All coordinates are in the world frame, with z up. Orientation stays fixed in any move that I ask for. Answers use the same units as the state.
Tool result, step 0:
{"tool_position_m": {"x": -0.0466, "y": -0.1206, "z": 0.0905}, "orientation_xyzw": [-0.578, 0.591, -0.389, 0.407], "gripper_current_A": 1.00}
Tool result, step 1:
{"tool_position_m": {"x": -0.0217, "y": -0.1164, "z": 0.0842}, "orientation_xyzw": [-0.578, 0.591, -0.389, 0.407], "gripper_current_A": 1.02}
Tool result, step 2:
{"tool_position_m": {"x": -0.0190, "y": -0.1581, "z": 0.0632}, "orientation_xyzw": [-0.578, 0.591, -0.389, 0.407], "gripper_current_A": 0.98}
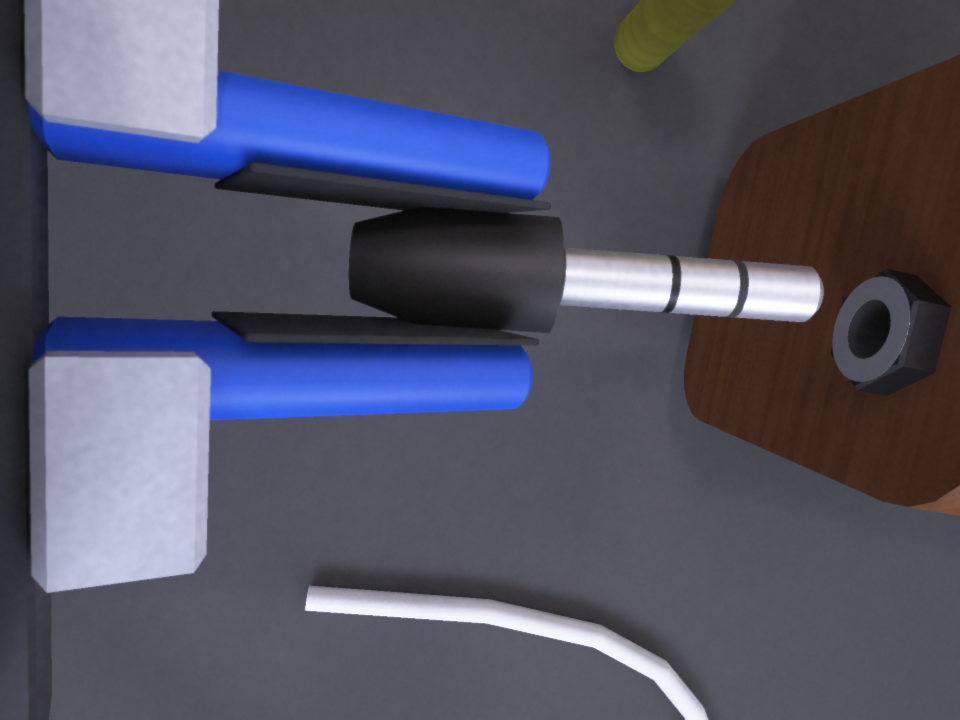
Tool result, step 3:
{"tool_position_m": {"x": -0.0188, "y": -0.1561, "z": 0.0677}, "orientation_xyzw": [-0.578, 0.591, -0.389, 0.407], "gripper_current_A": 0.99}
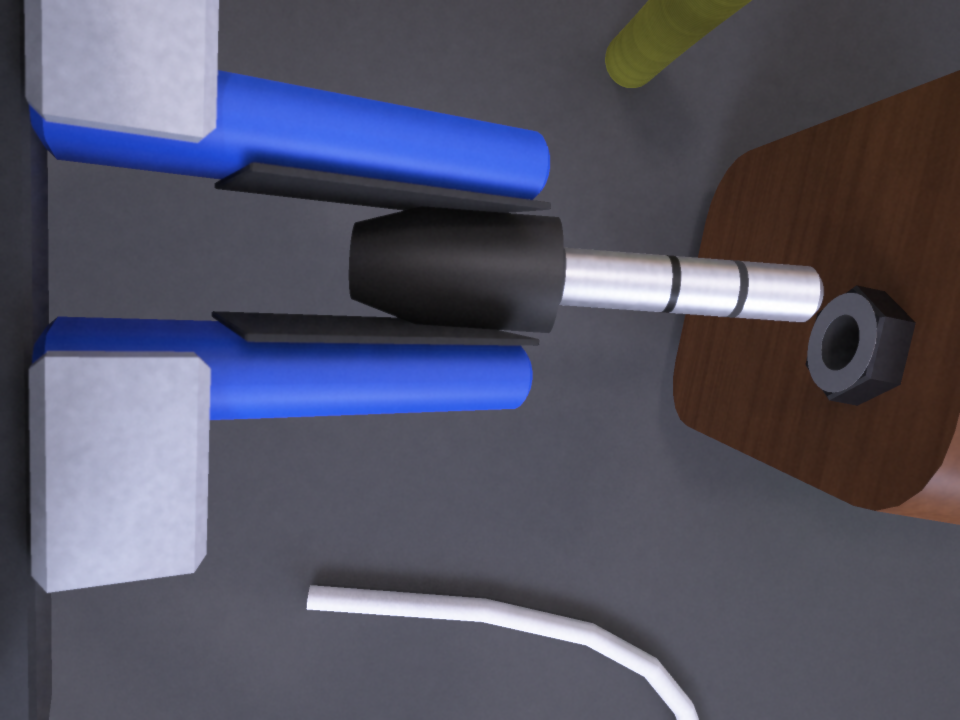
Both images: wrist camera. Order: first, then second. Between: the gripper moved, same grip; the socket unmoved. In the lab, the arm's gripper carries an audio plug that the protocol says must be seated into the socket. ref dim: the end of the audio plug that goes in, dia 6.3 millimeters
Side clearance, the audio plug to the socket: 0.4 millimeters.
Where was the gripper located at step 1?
{"x": -0.0217, "y": -0.1164, "z": 0.0842}
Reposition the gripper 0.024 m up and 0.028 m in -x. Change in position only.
{"x": -0.0280, "y": 0.0000, "z": 0.0240}
